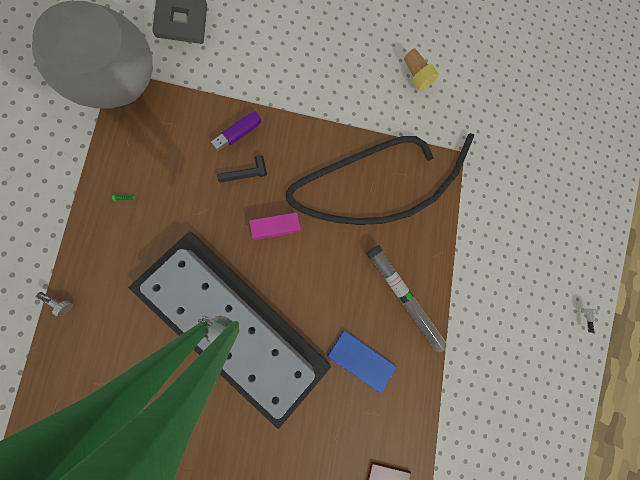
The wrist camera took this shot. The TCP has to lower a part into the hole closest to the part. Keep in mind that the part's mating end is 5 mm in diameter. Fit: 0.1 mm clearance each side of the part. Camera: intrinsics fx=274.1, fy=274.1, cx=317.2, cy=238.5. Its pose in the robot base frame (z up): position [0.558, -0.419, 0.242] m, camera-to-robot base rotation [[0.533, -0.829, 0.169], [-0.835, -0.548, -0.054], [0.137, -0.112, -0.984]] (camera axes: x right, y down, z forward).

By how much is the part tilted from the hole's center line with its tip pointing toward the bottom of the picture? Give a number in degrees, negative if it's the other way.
-4
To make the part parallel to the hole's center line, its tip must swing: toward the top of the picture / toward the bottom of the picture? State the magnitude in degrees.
Down, 4 deg
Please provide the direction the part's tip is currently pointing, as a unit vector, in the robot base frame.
[-0.24, 0.51, -0.83]
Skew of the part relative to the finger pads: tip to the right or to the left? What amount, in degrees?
Left, 43 deg
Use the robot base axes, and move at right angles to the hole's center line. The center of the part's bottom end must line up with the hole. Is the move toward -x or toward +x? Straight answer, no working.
-x
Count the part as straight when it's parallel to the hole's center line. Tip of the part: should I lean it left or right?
Right.
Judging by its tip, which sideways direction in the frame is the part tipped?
Left
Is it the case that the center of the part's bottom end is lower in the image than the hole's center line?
No
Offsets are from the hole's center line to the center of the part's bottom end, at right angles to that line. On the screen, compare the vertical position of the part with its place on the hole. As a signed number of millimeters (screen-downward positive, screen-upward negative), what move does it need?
+4 mm
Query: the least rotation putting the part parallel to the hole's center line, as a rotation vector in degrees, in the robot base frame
[-31, -15, 0]
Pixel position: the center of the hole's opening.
[228, 308]
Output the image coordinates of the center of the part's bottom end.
[203, 320]
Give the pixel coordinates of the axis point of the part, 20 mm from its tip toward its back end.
[219, 330]
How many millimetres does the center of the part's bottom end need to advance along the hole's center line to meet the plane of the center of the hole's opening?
Unclear from nearly end-on: probably 53 to 76 mm. A side view would help.
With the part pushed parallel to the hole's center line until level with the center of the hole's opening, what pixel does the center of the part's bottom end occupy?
[229, 303]
